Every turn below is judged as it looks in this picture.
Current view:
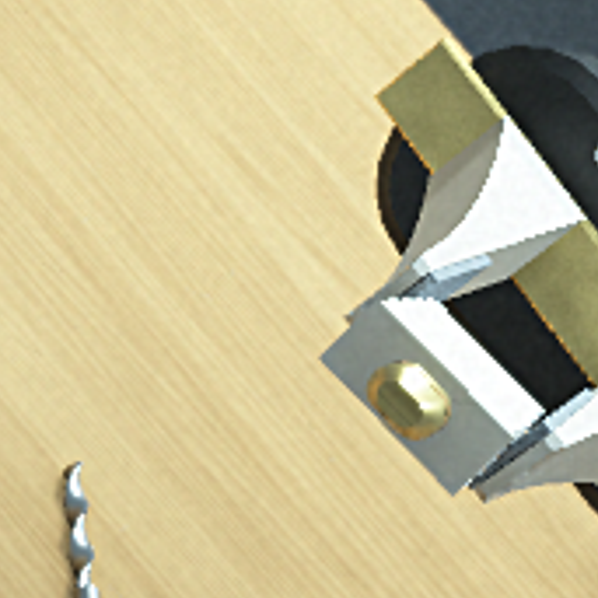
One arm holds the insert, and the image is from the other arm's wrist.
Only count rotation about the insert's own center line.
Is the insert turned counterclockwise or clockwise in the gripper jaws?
counterclockwise
